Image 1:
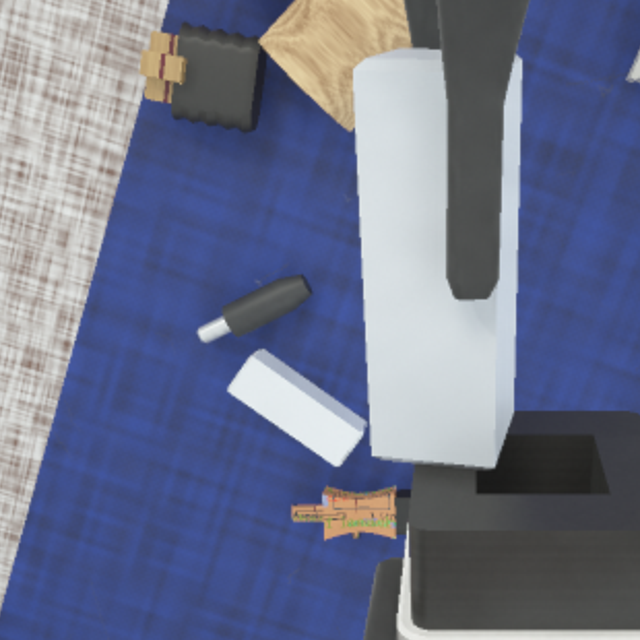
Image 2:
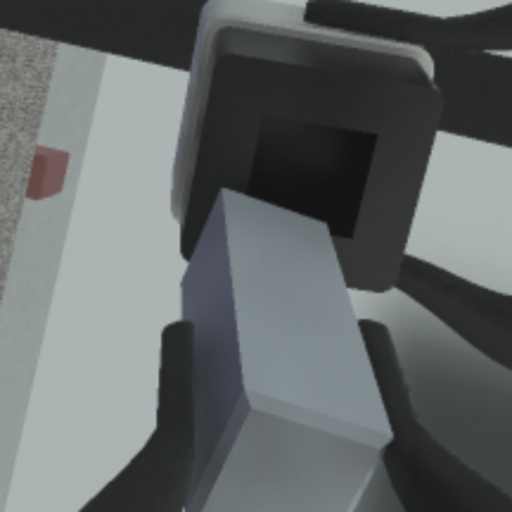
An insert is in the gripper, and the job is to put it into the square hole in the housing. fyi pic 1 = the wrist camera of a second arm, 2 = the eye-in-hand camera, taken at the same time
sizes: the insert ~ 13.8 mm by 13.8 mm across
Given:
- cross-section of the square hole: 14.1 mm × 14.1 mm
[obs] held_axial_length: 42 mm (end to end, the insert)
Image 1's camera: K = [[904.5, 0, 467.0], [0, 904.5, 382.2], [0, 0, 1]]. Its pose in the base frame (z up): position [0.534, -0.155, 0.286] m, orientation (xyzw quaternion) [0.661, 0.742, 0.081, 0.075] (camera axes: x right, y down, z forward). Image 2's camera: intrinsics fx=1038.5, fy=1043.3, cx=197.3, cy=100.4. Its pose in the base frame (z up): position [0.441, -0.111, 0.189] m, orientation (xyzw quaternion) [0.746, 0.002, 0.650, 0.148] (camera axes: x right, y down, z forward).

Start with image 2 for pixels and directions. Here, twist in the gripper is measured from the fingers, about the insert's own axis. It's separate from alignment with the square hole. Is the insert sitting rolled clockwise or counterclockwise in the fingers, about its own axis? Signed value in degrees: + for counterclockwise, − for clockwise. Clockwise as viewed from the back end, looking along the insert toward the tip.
-21

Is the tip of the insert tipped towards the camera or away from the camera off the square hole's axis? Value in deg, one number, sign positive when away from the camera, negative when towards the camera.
0

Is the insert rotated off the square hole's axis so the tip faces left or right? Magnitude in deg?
1° left

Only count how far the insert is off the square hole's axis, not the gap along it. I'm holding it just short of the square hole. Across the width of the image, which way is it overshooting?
To the left.

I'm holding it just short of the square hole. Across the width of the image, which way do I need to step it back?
To the right.

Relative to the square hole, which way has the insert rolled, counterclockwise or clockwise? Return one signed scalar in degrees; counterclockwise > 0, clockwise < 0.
-11

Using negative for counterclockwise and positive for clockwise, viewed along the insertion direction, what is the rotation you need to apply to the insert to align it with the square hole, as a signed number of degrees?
-11°

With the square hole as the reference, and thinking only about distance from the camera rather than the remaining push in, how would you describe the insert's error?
Further from the camera than the target
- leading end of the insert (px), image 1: (446, 440)
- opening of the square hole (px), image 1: (538, 463)
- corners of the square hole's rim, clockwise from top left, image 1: (474, 434), (593, 434), (610, 494), (475, 494)
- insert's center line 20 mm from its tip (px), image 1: (444, 276)
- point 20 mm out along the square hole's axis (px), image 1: (544, 291)
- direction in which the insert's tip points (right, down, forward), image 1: [0.00, 0.91, 0.41]
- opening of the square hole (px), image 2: (308, 178)
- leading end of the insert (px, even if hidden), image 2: (252, 249)
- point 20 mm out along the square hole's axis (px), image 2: (327, 256)
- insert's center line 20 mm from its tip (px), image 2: (266, 338)
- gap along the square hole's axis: 0.3 mm
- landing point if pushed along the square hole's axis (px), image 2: (252, 248)
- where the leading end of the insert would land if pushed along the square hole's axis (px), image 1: (446, 442)
